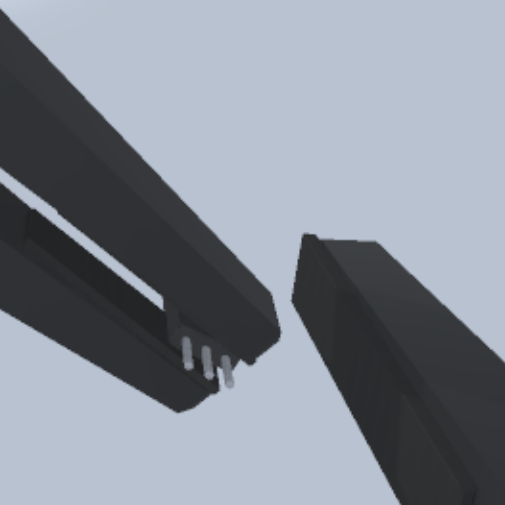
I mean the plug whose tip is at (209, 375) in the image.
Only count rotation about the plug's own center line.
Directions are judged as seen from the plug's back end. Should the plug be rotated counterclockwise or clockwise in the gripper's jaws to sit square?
Counterclockwise
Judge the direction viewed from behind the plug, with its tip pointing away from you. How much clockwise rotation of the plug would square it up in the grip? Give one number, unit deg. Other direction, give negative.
-16
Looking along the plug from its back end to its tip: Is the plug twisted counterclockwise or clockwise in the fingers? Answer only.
Clockwise
